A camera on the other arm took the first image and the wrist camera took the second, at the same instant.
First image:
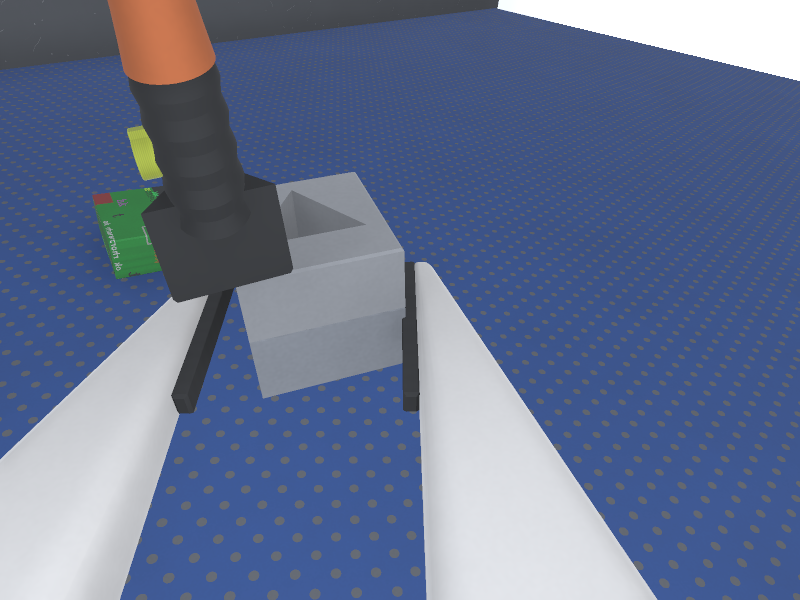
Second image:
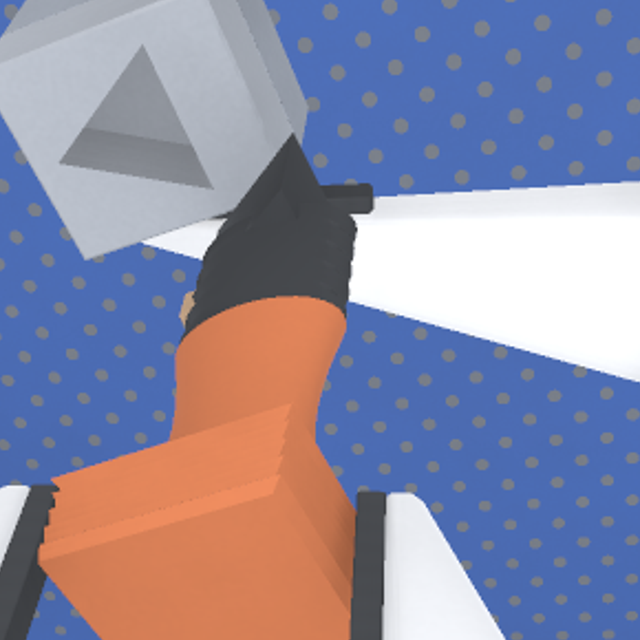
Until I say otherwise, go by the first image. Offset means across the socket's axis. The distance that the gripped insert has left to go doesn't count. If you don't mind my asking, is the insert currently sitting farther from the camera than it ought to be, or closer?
closer

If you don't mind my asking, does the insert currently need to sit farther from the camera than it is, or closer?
farther

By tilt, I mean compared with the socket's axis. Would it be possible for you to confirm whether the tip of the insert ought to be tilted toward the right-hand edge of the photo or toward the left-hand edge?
It ought to be tilted toward the left-hand edge.

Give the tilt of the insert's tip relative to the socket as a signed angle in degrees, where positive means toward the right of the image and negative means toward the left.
+2.2°

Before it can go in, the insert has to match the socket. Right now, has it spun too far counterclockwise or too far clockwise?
counterclockwise

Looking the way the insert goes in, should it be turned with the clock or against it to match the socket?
With it

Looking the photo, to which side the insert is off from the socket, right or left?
Left

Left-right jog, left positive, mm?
-11.8 mm

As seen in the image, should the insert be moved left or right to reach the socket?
Right

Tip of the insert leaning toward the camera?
Yes
